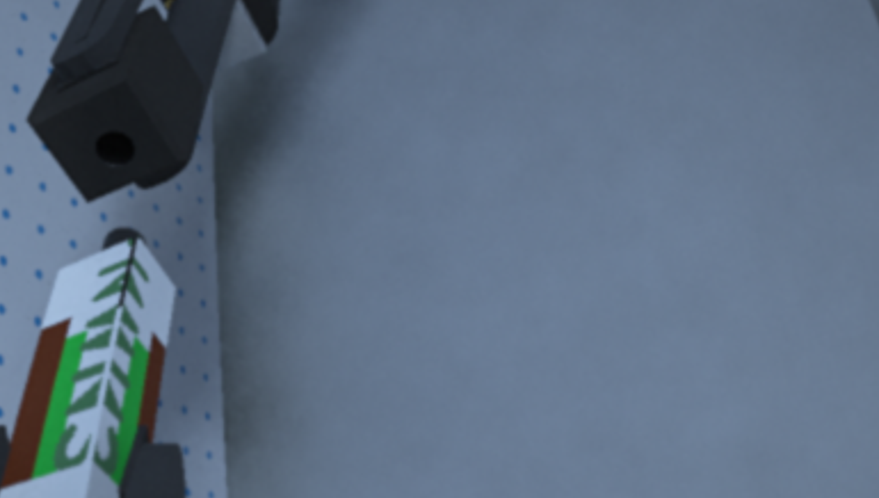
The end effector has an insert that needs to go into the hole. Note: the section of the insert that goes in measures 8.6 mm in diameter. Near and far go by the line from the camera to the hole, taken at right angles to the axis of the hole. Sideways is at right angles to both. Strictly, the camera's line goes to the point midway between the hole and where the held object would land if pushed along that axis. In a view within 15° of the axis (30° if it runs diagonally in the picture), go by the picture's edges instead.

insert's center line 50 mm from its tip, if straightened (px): (79, 441)
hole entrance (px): (115, 149)
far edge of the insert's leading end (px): (120, 258)
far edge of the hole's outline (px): (110, 164)
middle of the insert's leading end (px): (125, 243)

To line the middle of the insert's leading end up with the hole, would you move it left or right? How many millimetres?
left, 7.7 mm

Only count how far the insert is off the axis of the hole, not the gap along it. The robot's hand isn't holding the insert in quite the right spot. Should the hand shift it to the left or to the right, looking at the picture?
It should shift it to the left.

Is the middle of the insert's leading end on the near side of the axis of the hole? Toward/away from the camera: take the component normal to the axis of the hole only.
no

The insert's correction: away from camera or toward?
Toward the camera.
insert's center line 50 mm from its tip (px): (82, 439)
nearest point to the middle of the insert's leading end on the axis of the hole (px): (91, 221)

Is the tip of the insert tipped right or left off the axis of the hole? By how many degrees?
left, 0.4°
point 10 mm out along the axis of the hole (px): (106, 174)
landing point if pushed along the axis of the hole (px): (144, 169)
